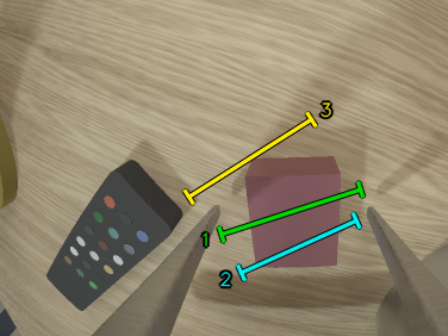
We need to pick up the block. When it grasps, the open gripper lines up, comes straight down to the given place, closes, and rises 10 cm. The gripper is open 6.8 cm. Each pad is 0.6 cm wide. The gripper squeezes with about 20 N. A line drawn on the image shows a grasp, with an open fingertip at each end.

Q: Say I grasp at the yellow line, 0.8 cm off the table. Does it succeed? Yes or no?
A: No
